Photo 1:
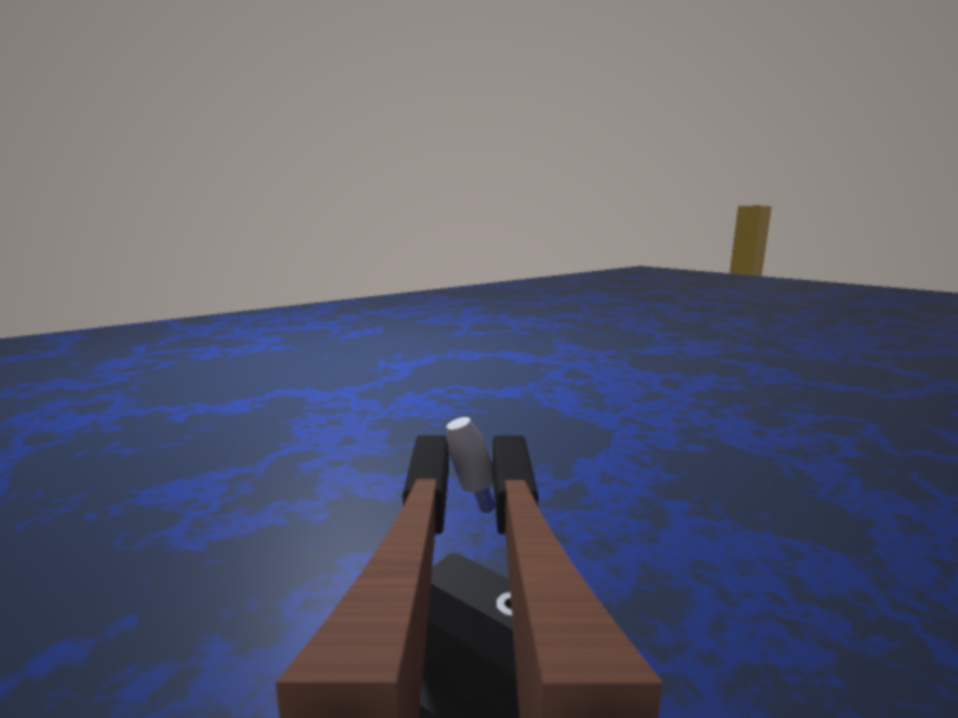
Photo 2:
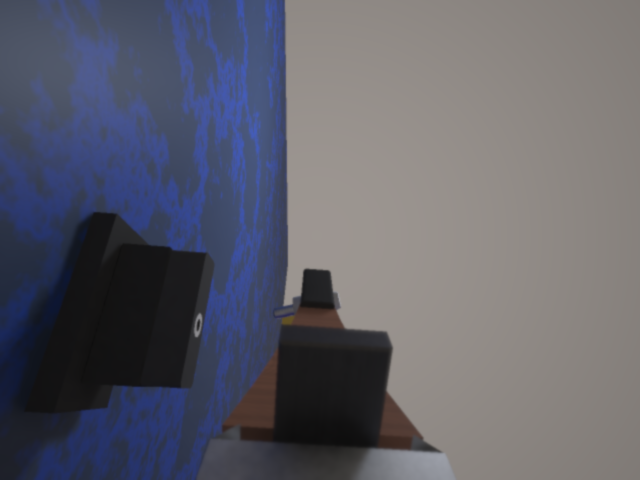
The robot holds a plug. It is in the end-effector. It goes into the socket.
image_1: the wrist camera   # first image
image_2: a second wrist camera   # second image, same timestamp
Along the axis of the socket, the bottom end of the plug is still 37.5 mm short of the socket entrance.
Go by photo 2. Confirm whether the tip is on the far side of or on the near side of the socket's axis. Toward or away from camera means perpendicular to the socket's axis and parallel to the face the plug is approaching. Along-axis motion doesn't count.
near side
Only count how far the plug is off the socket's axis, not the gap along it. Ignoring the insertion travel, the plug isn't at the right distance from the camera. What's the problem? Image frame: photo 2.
It's too close to the camera.
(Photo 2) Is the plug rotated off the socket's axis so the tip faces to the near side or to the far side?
far side
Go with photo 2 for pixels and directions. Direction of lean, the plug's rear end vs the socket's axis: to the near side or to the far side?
near side
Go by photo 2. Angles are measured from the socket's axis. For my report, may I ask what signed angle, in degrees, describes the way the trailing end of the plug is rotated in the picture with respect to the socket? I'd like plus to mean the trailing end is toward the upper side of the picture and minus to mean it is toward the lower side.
+15.4°
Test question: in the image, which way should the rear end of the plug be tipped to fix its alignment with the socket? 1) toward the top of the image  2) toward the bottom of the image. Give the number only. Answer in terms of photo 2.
2
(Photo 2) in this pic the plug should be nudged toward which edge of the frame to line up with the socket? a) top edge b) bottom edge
b
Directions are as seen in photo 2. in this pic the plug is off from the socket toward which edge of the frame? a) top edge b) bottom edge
a
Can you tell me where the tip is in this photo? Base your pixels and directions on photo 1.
(488, 509)
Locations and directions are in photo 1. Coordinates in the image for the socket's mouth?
(512, 603)
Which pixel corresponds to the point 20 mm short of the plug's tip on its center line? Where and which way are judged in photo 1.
(470, 458)
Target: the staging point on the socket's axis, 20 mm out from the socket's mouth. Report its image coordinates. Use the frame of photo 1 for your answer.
(514, 554)
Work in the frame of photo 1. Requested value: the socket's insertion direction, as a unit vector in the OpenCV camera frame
[-0.01, 0.97, 0.26]
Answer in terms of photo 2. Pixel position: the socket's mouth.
(198, 325)
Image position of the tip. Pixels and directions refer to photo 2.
(274, 313)
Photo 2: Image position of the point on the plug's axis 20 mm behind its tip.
(313, 305)
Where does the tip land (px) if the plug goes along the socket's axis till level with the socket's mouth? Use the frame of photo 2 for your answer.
(198, 308)
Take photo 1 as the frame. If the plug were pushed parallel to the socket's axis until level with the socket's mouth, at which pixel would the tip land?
(487, 603)
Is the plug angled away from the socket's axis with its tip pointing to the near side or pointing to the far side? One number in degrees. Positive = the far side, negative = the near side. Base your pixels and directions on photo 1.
+1.5
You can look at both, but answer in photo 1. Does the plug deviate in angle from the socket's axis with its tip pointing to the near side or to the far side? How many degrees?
1.5° to the far side
